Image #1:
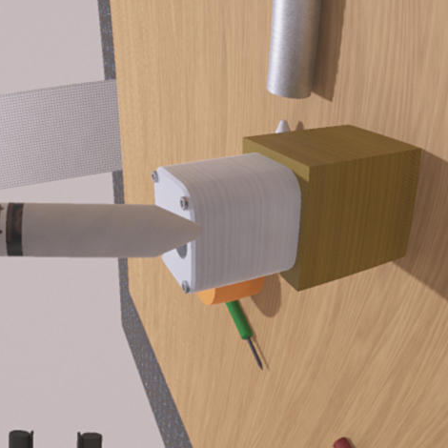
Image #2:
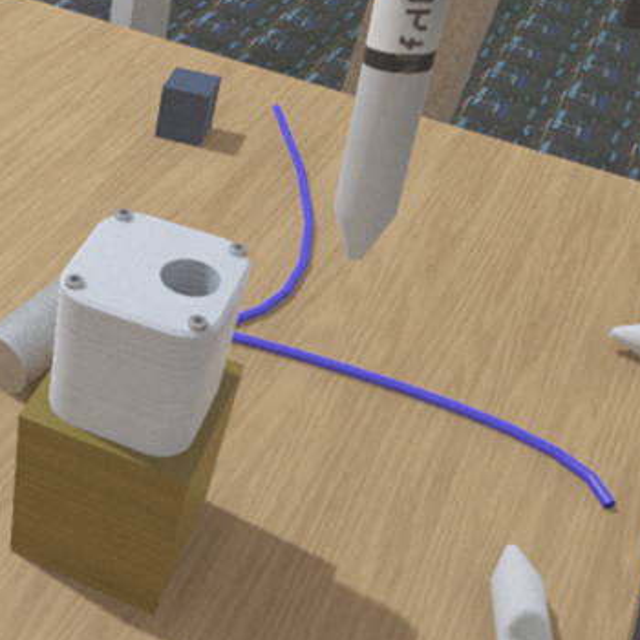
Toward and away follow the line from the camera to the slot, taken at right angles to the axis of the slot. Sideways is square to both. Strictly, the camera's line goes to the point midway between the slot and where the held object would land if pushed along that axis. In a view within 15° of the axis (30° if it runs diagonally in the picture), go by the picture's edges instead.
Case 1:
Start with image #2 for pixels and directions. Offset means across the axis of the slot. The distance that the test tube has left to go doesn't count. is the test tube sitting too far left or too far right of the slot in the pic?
too far right
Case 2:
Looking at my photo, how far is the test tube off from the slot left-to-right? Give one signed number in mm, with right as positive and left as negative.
+40.2 mm
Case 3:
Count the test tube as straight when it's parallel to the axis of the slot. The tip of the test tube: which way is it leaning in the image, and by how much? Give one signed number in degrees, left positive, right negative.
-6°
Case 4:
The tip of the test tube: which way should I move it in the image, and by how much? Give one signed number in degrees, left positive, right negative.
6°
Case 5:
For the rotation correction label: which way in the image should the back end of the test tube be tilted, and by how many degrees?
Right, 6°
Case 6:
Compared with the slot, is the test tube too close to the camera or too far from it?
Too far
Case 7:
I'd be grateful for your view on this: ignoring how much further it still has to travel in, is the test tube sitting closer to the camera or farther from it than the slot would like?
farther
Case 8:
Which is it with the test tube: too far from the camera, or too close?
Too far from the camera, 17.0 mm.
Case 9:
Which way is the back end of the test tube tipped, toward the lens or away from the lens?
Away from the lens
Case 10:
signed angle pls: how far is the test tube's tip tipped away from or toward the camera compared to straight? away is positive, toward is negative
-9°
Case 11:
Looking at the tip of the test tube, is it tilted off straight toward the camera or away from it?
Toward
